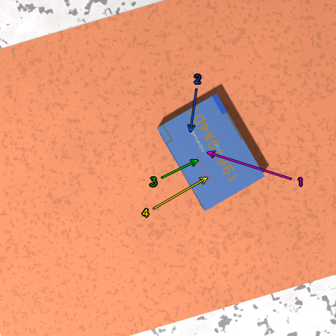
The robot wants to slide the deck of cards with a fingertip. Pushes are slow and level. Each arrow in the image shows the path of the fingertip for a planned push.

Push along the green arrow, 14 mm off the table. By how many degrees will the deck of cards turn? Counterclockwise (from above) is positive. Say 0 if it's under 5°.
0

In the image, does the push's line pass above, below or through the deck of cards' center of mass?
Through it

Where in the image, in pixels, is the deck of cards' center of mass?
(209, 152)

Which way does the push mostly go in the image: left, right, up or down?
right
